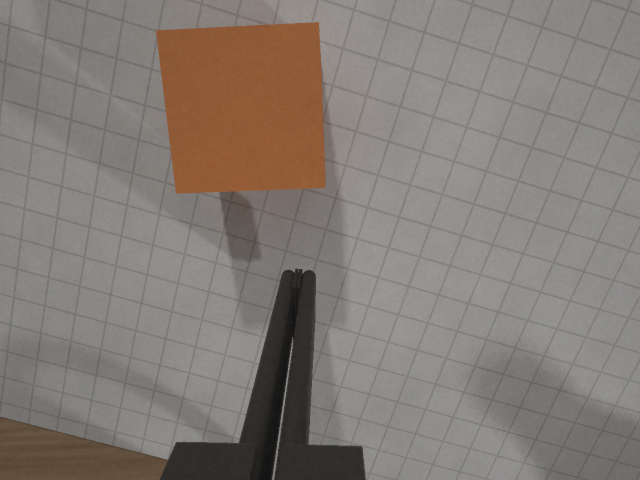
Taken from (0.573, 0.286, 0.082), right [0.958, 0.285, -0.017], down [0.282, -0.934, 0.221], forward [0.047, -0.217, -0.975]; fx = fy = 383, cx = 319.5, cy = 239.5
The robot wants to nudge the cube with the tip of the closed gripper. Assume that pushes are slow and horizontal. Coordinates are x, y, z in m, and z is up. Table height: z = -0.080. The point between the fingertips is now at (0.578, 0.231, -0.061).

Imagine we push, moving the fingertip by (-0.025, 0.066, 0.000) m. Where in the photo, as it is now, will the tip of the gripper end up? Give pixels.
(281, 108)

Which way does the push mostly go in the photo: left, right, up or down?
up

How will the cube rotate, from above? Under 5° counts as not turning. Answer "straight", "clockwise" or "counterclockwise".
counterclockwise
